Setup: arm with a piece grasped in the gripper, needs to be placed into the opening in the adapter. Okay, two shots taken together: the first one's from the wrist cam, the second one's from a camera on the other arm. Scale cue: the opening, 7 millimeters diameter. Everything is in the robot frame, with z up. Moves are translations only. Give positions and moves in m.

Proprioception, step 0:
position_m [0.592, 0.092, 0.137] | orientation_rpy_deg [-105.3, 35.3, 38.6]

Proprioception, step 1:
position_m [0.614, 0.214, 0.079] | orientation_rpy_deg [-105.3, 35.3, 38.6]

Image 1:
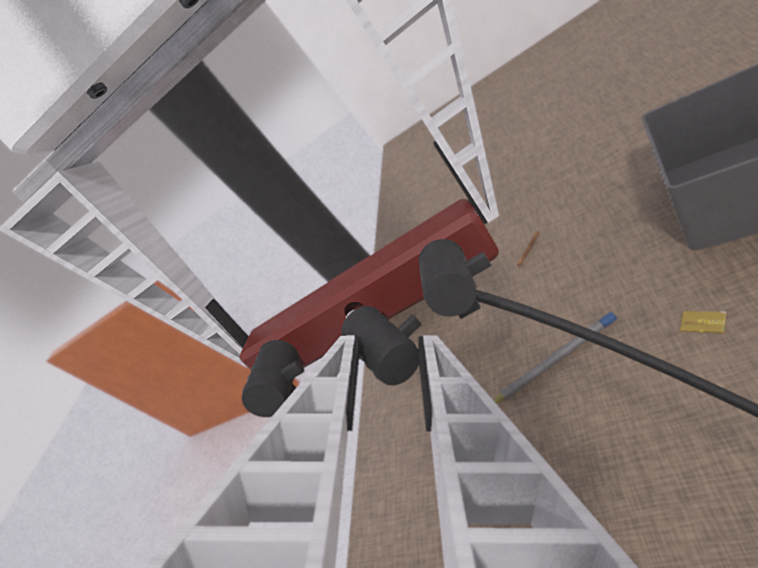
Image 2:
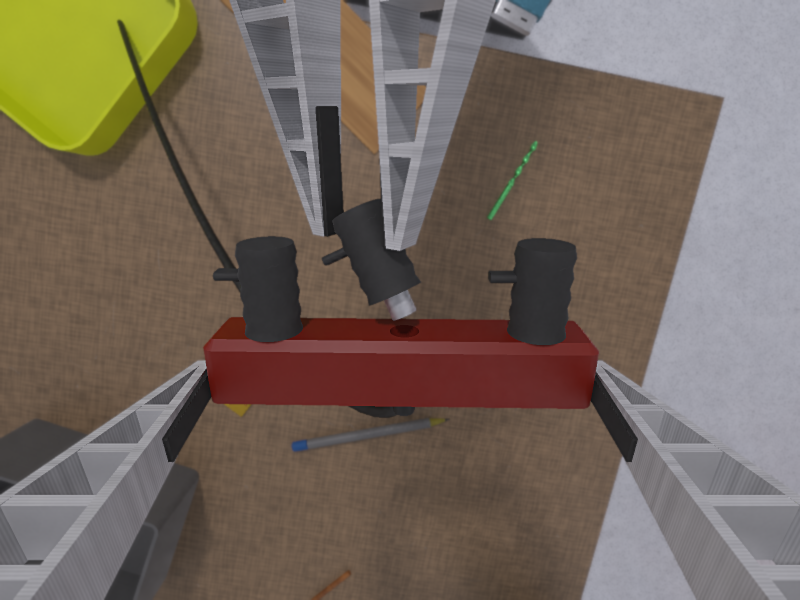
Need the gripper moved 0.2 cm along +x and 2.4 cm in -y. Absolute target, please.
[0.616, 0.190, 0.079]
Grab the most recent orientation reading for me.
[-105.3, 35.3, 38.6]
